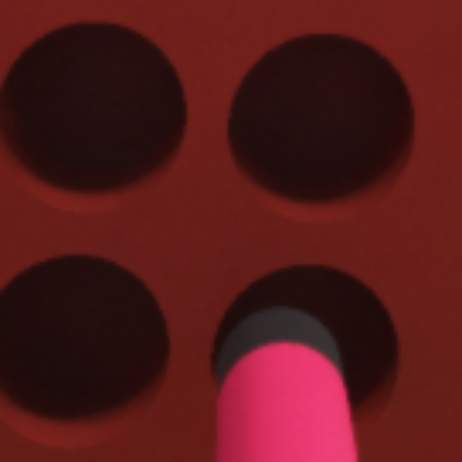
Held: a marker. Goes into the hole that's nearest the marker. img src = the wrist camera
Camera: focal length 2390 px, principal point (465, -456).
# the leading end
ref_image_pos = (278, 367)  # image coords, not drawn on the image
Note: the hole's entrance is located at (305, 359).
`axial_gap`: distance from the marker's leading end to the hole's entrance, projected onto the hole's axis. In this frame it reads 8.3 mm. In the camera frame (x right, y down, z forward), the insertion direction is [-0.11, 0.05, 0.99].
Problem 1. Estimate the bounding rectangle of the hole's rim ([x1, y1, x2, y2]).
[211, 264, 399, 455]

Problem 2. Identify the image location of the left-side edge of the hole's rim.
(211, 373)

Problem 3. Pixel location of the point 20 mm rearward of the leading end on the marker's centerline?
(283, 427)

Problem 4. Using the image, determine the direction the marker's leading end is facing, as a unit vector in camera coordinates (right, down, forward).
[-0.10, 0.05, 0.99]

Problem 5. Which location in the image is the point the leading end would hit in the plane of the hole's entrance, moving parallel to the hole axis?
(276, 345)

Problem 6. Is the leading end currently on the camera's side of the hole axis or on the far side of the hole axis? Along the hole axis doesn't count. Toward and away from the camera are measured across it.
camera's side

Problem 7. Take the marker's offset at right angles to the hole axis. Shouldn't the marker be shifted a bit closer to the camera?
No
